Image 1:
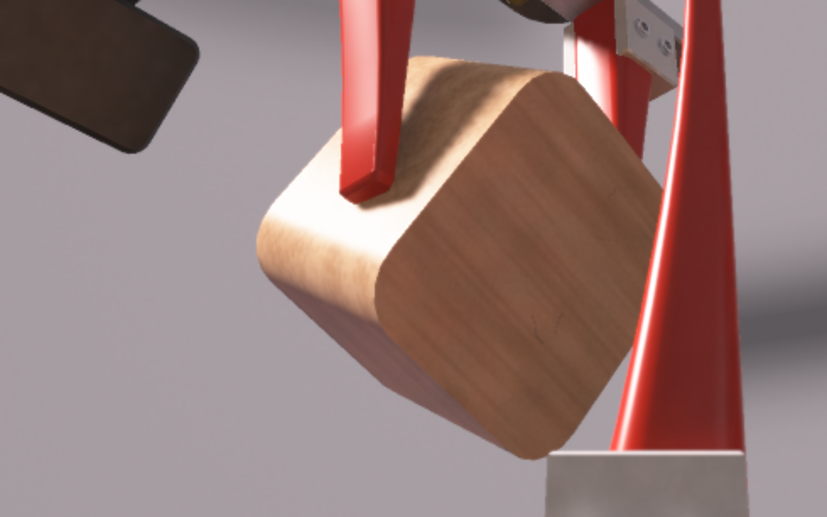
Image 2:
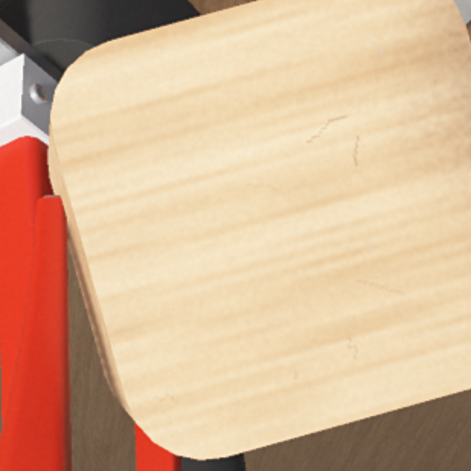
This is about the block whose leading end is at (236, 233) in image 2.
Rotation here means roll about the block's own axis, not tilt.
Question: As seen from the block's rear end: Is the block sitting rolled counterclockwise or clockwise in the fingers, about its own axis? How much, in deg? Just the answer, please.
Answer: 15 degrees counterclockwise
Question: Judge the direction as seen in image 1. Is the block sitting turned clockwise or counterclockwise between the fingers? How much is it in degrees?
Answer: 15 degrees clockwise
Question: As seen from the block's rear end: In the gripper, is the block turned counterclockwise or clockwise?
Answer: Counterclockwise
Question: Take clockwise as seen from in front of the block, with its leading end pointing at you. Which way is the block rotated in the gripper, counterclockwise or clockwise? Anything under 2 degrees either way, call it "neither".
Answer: Clockwise
